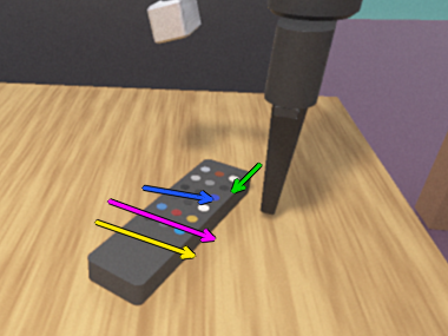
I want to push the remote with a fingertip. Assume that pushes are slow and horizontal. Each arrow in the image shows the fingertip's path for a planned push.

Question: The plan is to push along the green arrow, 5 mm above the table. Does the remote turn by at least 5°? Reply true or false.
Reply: false
